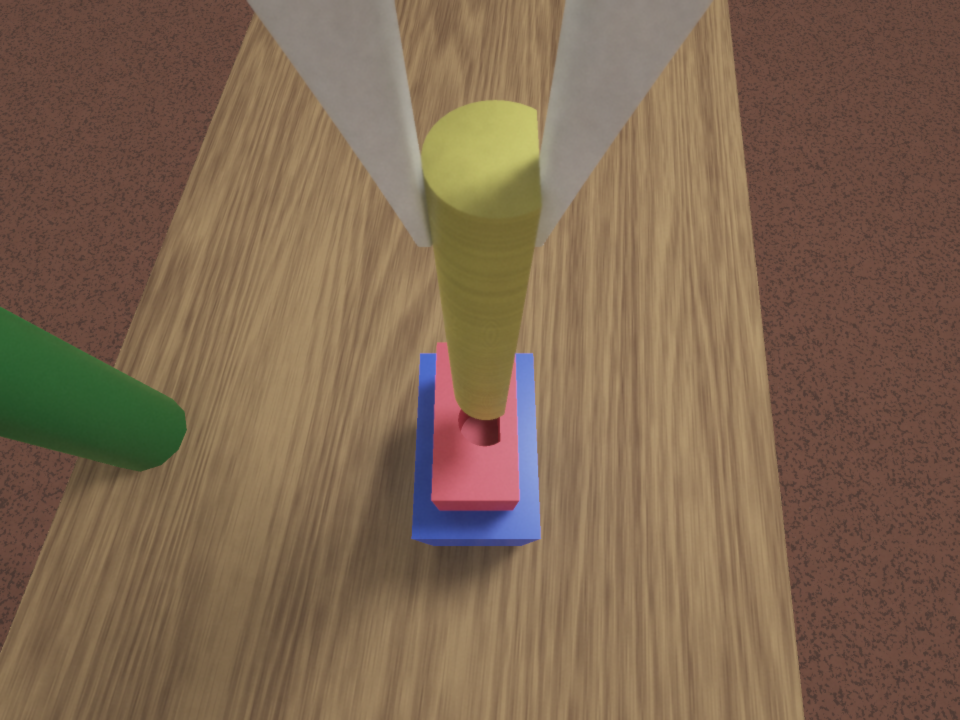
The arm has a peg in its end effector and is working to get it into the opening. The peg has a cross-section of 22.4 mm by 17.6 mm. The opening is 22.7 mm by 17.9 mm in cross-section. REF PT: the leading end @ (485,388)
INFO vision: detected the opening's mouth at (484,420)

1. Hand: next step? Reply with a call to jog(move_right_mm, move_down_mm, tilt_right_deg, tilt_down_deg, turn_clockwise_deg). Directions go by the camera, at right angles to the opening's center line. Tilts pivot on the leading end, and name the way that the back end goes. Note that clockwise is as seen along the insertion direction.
jog(0.0, 0.1, 0, 0, 0)

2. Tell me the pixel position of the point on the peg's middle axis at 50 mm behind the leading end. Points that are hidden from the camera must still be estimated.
(488,328)

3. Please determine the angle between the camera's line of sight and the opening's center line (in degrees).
15°

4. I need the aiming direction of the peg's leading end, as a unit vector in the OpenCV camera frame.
[0.00, 0.37, 0.93]

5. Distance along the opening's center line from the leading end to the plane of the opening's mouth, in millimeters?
Hard to tell when looking along the axis: probably 34 to 57 mm. A side view would settle it.
